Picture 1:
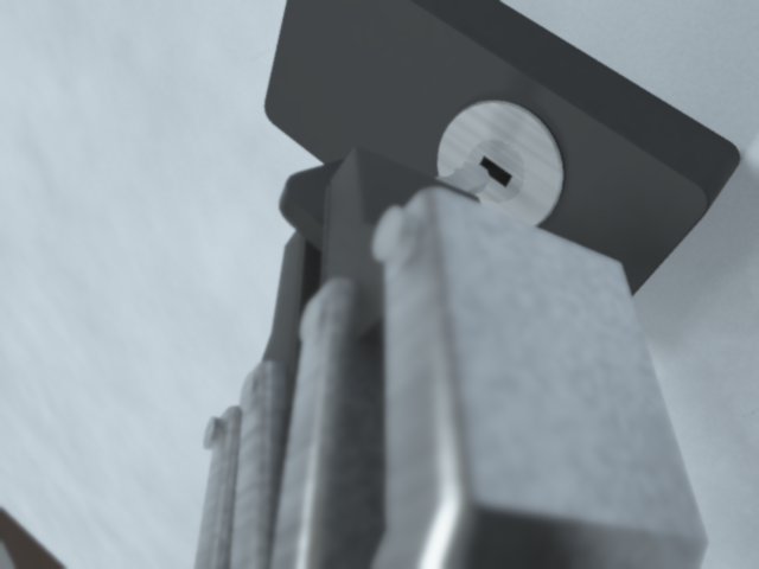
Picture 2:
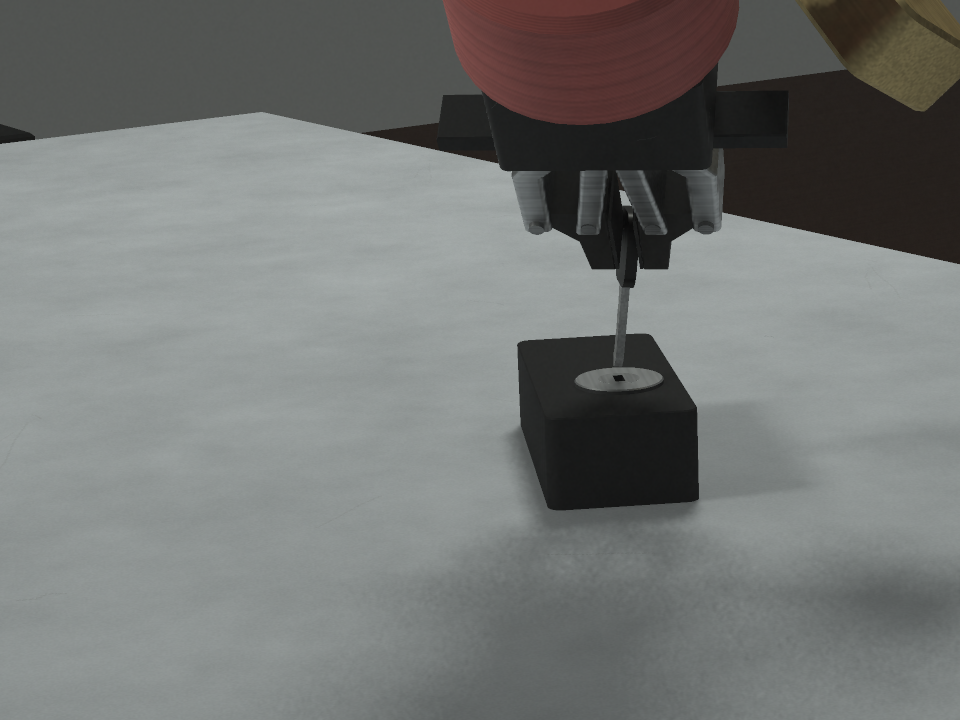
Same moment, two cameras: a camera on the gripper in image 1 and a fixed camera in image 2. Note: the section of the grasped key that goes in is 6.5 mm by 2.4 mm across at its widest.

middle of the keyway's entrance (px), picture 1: (495, 171)
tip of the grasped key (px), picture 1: (479, 172)
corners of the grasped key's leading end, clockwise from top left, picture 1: (479, 164), (487, 170), (480, 180), (472, 174)
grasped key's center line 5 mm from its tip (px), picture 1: (468, 177)
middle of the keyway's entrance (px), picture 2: (618, 378)
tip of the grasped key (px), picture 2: (617, 365)
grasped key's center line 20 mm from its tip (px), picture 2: (623, 301)
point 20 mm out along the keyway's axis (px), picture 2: (616, 313)
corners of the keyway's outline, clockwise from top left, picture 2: (612, 375), (622, 375), (625, 381), (615, 381)
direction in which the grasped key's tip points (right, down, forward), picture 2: [-0.07, 0.97, 0.24]
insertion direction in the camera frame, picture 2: [0.05, 0.97, 0.25]
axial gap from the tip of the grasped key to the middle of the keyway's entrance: 3 mm
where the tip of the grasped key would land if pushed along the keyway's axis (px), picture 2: (617, 377)
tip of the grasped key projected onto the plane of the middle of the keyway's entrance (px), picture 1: (488, 167)
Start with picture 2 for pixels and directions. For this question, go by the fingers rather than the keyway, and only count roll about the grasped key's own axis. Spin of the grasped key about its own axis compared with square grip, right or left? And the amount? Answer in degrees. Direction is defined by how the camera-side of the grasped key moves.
14° right
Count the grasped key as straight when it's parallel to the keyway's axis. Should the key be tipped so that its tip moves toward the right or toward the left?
Its tip should move toward the right.
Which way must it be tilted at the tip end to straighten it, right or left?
right
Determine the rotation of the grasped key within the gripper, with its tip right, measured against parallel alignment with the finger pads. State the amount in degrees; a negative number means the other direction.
-6
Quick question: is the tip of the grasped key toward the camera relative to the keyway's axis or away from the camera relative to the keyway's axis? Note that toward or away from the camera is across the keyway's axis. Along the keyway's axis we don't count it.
away
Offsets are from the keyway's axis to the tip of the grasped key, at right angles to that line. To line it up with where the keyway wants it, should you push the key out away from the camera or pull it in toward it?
Pull in
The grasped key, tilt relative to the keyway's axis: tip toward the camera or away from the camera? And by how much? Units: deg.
1° toward
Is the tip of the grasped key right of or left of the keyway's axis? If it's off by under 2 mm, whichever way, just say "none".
none
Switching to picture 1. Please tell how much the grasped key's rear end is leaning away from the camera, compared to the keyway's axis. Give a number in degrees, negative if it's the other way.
-6
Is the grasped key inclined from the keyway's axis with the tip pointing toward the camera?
no
